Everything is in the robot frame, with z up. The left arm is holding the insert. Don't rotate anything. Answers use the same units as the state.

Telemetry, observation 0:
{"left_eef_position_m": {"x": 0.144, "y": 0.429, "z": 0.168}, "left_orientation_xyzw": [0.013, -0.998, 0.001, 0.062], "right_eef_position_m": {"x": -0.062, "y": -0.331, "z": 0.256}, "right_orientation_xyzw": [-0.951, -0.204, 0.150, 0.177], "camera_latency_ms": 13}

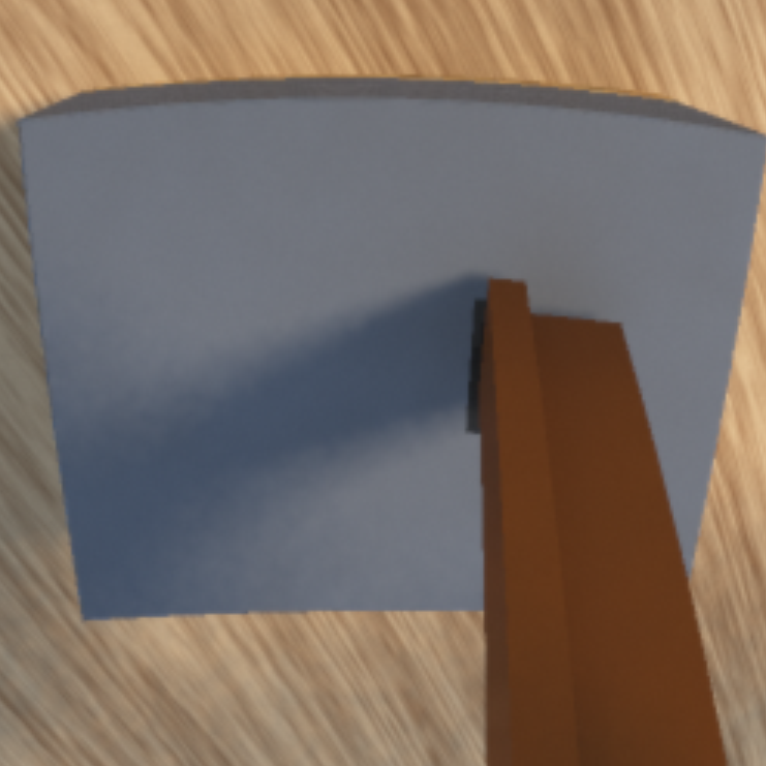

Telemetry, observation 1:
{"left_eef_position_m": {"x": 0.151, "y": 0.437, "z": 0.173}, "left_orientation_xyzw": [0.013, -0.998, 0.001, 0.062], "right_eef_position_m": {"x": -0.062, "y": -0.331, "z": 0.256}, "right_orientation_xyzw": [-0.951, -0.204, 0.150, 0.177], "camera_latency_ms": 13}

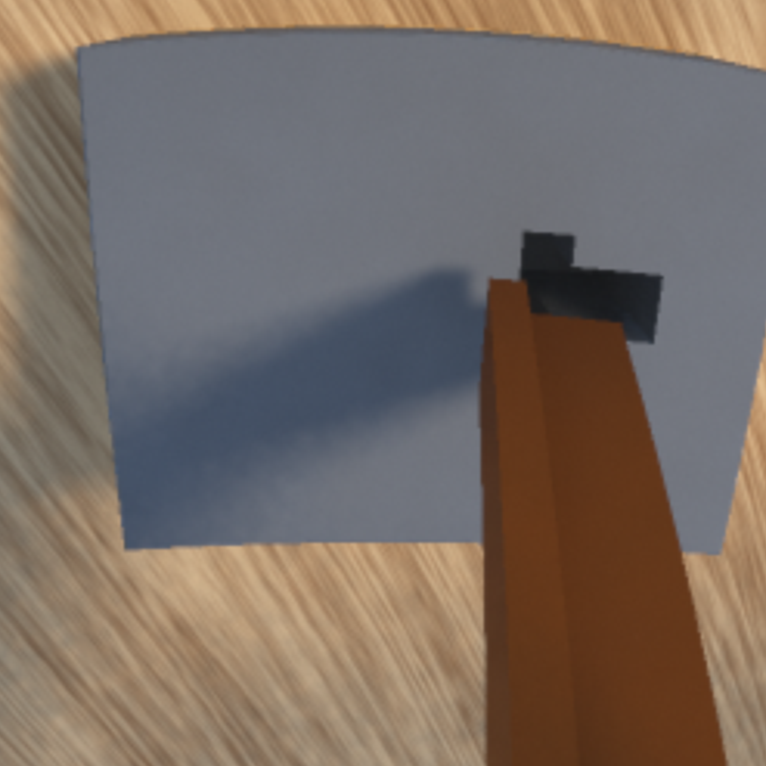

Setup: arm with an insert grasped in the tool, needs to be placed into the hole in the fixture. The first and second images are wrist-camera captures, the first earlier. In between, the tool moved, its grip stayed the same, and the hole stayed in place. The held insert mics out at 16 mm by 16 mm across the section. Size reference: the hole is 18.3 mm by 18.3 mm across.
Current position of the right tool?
{"x": -0.062, "y": -0.331, "z": 0.256}
